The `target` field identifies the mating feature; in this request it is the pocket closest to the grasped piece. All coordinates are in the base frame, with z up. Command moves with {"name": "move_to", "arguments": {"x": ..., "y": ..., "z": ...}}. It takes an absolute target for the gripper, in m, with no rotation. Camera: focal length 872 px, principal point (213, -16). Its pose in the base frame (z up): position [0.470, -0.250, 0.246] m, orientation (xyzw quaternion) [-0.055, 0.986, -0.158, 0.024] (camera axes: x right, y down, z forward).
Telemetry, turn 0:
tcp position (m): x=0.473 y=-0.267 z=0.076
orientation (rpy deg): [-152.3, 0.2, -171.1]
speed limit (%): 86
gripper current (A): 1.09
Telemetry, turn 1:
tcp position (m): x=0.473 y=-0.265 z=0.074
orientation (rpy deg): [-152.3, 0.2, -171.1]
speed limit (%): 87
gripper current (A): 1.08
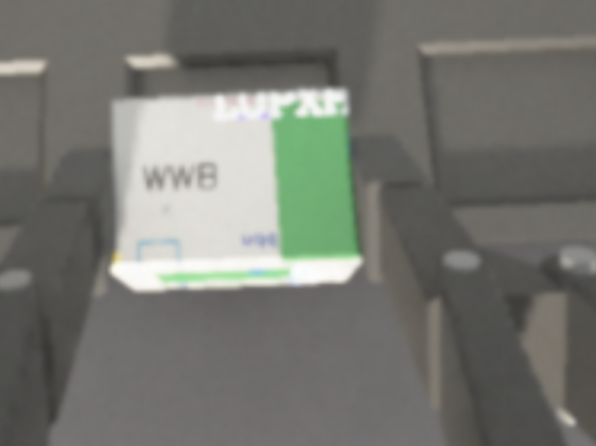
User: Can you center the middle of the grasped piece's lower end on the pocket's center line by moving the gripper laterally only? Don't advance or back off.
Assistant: {"name": "move_to", "arguments": {"x": 0.475, "y": -0.284, "z": 0.074}}

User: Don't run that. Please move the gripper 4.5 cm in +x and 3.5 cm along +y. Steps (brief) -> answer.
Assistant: Now at x=0.473 y=-0.265 z=0.074
Move by x=0.045 y=0.035 z=0.000
x: 0.473 + 0.045 = 0.518
y: -0.265 + 0.035 = -0.230
z: 0.074 + 0.000 = 0.074
Answer: {"name": "move_to", "arguments": {"x": 0.518, "y": -0.230, "z": 0.074}}

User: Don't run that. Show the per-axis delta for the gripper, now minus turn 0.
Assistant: x=0.000 y=0.002 z=-0.002
